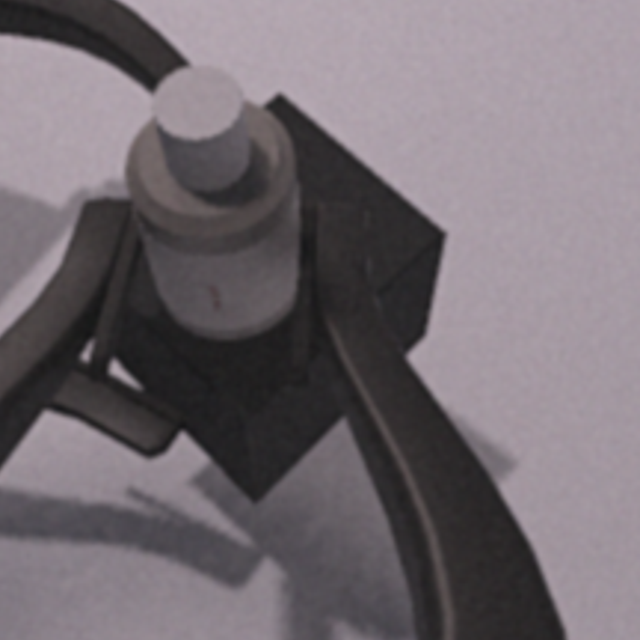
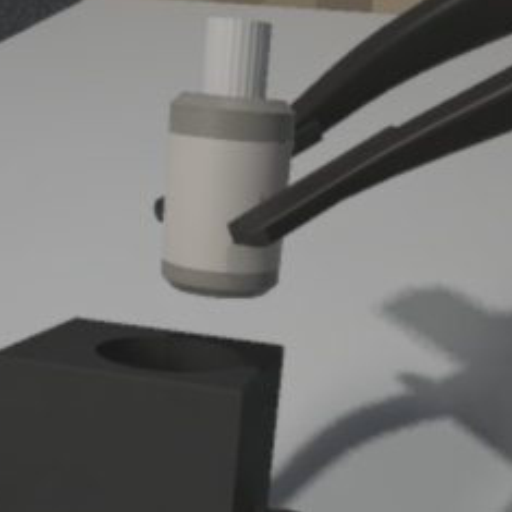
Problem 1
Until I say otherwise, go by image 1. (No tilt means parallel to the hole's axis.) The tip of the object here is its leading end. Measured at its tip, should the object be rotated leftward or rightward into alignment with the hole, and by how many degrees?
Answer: Leftward, 2°

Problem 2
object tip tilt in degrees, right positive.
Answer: 2

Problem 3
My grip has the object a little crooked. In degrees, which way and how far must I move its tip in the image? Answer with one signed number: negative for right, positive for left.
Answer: 2°

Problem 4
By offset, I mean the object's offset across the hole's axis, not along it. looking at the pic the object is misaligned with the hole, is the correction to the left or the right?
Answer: to the right

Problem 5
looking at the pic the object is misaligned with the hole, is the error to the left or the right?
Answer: to the left

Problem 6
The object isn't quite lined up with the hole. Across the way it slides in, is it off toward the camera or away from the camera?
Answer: toward

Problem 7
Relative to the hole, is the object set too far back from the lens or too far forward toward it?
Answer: Too far forward toward the lens, 9.7 mm.

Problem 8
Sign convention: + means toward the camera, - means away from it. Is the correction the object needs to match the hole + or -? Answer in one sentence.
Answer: The correction is -.

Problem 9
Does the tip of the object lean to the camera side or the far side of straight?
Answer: It leans to the camera side, by 2°.

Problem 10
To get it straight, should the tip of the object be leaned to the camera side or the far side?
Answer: Lean it 2° to the far side.

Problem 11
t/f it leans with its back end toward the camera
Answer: false
